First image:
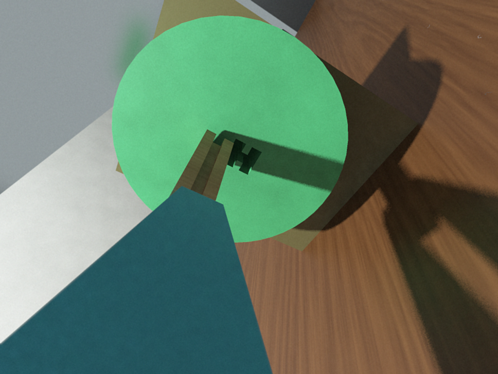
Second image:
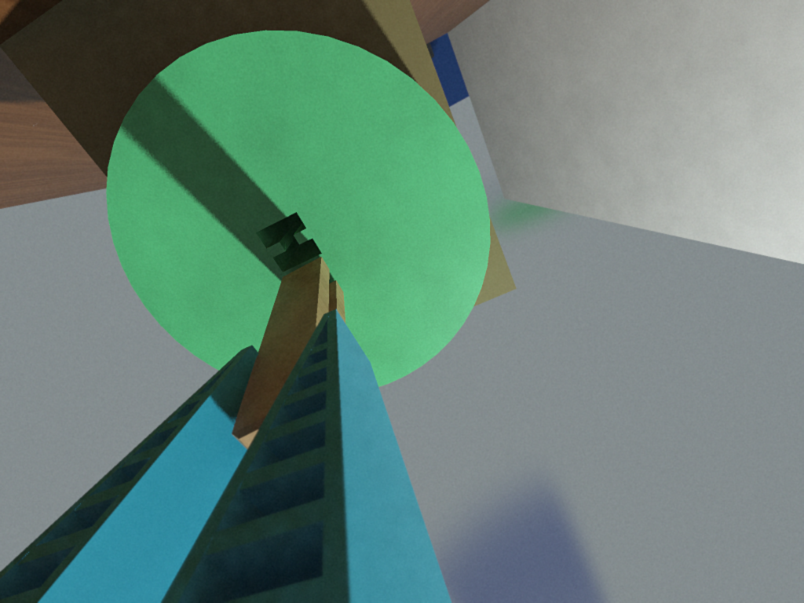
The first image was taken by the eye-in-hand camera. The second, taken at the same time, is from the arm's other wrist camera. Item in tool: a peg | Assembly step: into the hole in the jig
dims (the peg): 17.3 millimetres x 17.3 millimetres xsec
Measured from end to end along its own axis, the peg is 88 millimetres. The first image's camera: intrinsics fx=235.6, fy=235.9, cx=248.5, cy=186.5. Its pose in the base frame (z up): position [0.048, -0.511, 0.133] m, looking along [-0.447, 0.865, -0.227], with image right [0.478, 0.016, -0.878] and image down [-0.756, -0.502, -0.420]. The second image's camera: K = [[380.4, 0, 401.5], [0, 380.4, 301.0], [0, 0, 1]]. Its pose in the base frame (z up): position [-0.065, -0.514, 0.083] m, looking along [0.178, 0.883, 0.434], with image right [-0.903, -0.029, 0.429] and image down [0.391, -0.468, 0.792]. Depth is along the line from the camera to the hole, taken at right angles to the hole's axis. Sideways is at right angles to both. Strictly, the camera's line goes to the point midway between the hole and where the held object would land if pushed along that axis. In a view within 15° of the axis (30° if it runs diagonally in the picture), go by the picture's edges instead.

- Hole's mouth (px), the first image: (242,157)
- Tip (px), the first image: (215,146)
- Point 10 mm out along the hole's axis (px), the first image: (241,164)
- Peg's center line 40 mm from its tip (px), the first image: (198,186)
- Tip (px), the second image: (313,283)
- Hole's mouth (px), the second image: (289,243)
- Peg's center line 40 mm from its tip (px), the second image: (308,331)
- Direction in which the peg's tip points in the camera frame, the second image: [-0.17, -0.41, 0.90]
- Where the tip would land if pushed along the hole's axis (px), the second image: (315,280)
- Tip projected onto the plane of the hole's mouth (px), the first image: (215,145)

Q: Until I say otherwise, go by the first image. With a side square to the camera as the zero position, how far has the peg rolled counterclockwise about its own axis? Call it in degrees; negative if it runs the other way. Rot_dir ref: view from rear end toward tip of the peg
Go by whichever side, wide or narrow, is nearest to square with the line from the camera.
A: -3

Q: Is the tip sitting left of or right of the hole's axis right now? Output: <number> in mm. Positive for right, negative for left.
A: -18

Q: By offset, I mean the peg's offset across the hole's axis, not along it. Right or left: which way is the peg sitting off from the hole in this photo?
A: left

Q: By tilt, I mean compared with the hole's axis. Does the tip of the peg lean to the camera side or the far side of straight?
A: It leans to the camera side, by 8°.

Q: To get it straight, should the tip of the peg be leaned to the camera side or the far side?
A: Lean it 8° to the far side.

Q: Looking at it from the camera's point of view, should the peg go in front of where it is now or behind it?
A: behind

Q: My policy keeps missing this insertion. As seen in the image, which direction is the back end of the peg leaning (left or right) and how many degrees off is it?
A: Left, 2 degrees

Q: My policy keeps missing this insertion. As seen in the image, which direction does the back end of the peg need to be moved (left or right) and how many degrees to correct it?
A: Right, 2 degrees

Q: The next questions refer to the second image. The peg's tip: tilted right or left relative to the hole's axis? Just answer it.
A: Left
